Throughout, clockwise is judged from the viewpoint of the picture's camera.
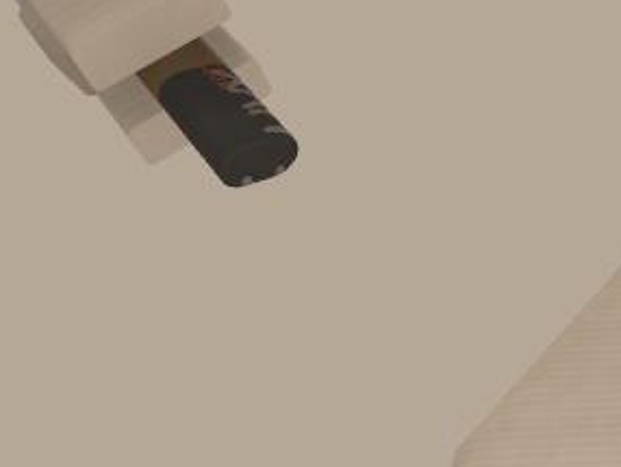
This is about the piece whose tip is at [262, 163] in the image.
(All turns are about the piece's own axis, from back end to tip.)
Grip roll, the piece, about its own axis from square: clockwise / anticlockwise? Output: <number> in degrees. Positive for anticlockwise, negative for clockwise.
-22

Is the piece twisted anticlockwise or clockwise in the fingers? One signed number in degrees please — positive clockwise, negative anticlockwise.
22
